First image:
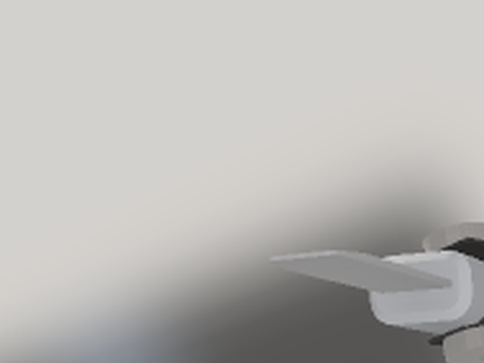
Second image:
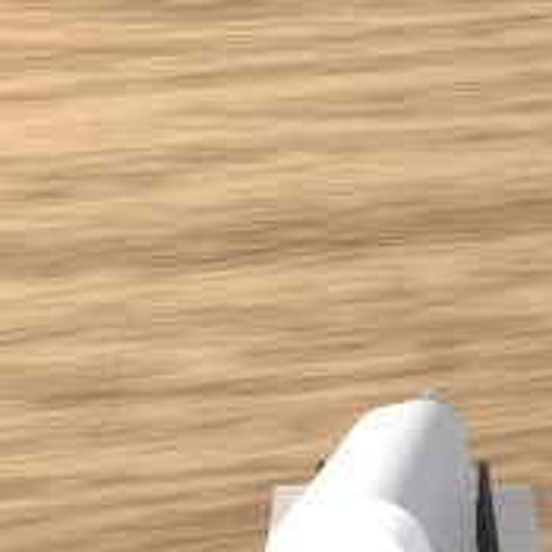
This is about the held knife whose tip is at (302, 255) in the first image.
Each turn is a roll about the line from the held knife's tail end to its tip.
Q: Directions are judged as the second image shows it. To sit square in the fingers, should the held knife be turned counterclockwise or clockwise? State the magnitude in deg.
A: 11 degrees clockwise
